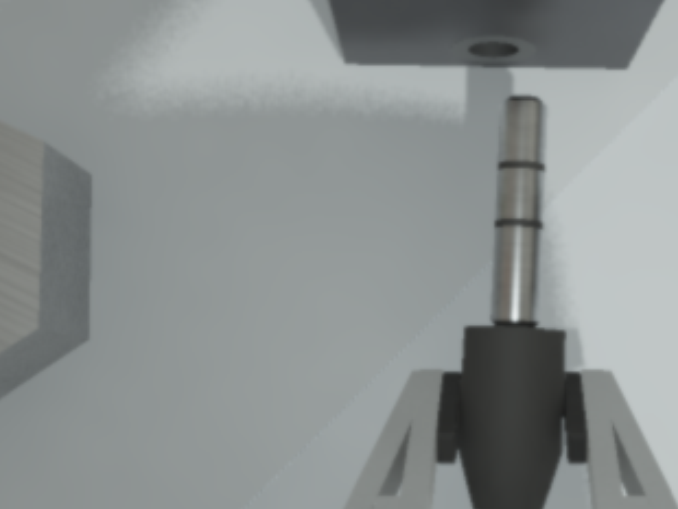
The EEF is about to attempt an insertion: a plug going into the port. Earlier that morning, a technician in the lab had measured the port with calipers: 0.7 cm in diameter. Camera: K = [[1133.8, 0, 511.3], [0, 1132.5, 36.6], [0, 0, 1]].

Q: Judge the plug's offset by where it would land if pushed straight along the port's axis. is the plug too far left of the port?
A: no
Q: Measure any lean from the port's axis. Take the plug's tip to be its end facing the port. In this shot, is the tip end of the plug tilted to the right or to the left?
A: It's tilted to the right.
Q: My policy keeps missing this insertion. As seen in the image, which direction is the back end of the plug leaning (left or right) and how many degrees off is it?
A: Left, 2 degrees
